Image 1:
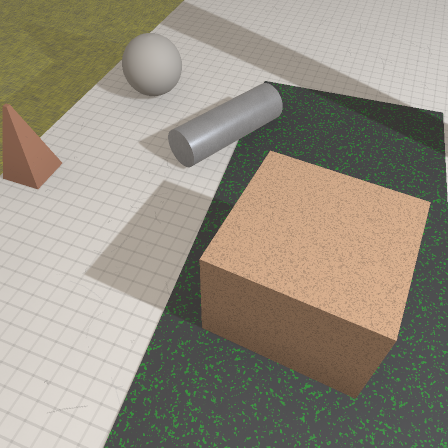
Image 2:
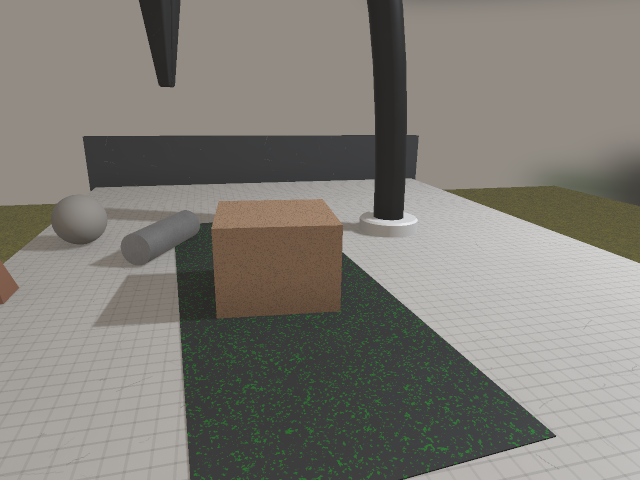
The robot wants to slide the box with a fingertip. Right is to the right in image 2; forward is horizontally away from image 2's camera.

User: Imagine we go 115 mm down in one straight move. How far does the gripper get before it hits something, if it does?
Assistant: All the way
